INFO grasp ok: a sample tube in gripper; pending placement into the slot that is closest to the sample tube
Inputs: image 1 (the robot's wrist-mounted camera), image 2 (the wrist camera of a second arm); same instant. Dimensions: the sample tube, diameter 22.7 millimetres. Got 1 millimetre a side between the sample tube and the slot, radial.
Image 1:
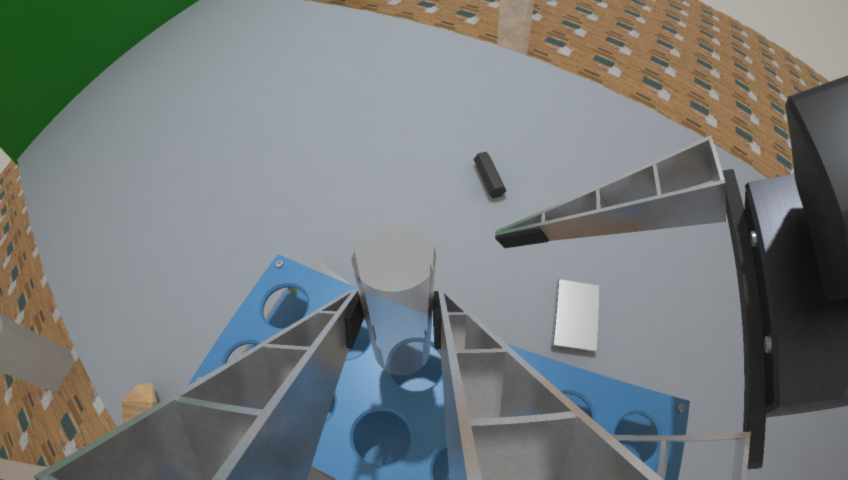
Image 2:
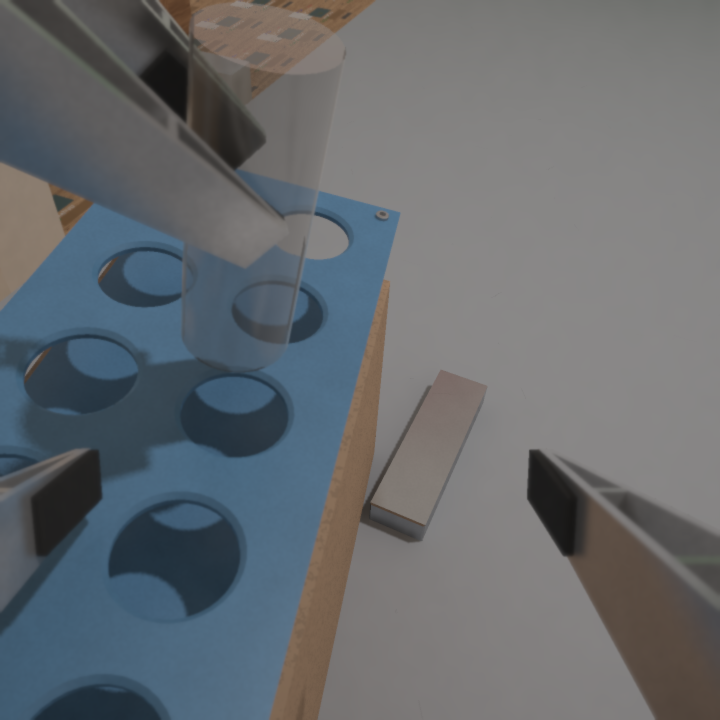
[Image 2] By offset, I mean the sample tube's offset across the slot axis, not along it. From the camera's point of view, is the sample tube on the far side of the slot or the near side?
The far side

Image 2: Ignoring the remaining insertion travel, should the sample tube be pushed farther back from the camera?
No.

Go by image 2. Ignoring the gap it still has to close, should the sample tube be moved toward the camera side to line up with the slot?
Yes

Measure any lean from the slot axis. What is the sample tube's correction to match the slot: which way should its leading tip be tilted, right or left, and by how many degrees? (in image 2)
Right, 1.9 degrees

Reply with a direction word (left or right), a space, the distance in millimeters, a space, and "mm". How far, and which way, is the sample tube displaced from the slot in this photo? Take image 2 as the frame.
left 1.1 mm

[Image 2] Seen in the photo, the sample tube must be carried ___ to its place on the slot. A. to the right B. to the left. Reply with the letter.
A

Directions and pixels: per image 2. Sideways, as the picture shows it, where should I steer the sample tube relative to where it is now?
Further right
